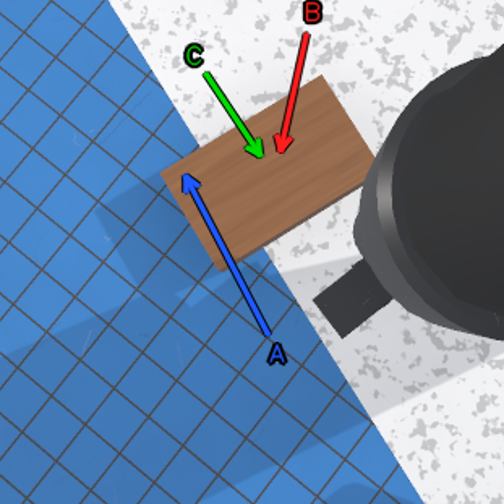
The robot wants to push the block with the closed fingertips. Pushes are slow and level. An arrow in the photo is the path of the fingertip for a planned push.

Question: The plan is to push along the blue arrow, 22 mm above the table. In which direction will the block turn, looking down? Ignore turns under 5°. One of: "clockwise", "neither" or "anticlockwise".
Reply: clockwise
